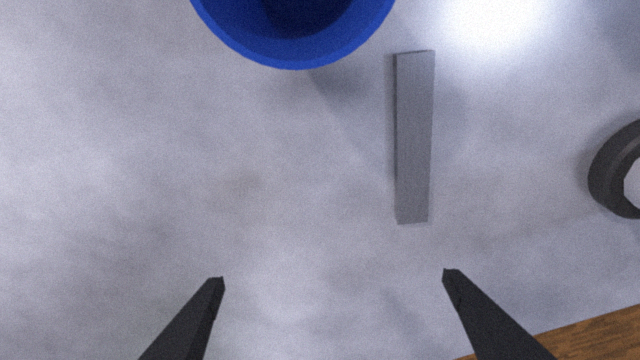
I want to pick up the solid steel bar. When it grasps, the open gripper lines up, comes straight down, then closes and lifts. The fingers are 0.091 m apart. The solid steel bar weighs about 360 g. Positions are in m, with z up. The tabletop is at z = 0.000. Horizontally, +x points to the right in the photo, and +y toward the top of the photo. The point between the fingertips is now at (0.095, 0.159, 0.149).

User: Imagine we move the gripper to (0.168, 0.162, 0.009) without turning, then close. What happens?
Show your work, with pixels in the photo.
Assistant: Open fingertips: (359, 152) and (472, 148)
Their height above the table: 0.009 m
Way in: clear.
The fingers overlap it by 0.003 m from their tips.
Width at the pads: 0.027 m
Once gripped, the pads press on it about 5° from head-on.
Weight: about 360 g
Center of mass: (412, 145), 0.003 m horizontally from the middle of where it's gripped
The pads can hold that.
Answer: It's held firmly, and lifts cleanly.
